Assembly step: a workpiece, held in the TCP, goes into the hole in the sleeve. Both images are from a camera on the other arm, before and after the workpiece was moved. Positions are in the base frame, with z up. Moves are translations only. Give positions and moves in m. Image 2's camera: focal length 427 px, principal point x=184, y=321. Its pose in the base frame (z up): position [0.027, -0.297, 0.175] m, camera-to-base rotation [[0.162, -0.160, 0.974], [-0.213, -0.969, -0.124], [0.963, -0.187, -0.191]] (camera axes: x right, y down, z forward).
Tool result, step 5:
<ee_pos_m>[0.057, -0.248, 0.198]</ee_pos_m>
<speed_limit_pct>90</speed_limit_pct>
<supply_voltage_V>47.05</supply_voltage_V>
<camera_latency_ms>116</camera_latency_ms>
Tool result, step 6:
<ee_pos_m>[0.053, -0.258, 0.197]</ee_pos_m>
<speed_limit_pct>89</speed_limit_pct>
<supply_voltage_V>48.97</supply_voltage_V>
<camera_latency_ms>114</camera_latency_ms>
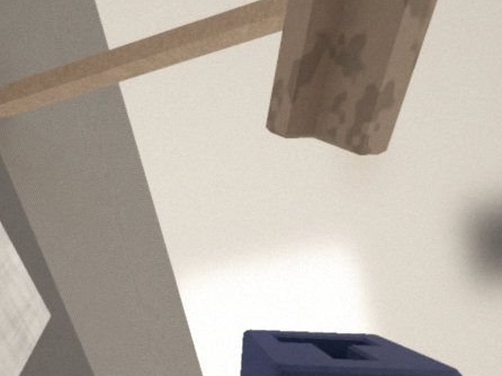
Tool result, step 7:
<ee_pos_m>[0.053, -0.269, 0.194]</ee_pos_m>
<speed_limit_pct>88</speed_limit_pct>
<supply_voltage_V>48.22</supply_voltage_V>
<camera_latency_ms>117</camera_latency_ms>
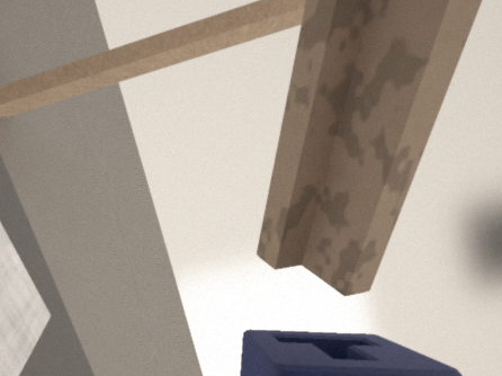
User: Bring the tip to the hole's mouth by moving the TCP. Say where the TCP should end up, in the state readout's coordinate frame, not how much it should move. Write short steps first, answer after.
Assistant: Now at [0.053, -0.269, 0.194]
Move by [0.000, -0.007, 0.000]
x: 0.053 + 0.000 = 0.053
y: -0.269 - 0.007 = -0.276
z: 0.194 + 0.000 = 0.194
=> [0.053, -0.276, 0.194]
